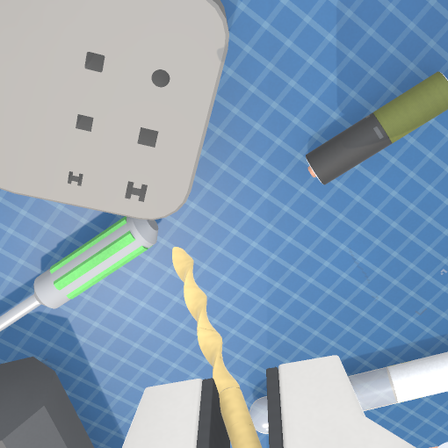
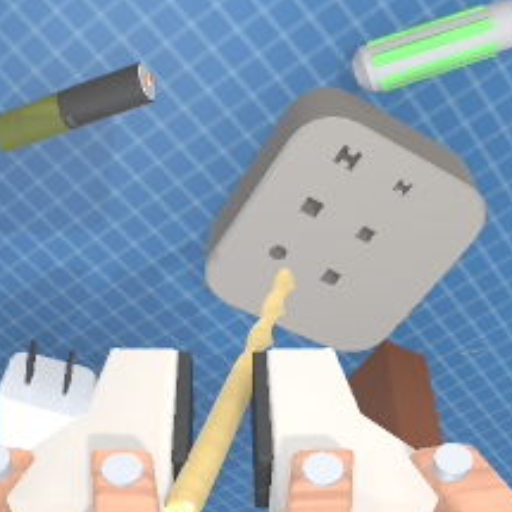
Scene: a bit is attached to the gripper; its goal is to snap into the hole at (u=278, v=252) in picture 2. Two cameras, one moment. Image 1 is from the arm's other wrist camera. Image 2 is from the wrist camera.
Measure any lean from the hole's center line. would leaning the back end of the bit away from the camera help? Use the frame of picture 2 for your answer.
yes

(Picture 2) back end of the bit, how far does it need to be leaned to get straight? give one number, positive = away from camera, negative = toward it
+14°

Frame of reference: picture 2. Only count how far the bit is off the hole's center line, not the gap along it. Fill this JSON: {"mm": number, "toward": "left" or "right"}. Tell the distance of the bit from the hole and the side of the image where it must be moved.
{"mm": 2, "toward": "left"}

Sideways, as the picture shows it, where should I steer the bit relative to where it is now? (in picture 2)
Further left

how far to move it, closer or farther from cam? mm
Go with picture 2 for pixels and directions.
farther, 25 mm

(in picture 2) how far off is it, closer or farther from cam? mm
closer, 25 mm

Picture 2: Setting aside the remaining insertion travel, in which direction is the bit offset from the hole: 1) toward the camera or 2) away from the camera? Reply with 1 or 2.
1

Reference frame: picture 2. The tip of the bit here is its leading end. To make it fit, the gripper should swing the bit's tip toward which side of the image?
Left

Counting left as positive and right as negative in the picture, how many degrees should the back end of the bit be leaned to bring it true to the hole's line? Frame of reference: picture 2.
-11°
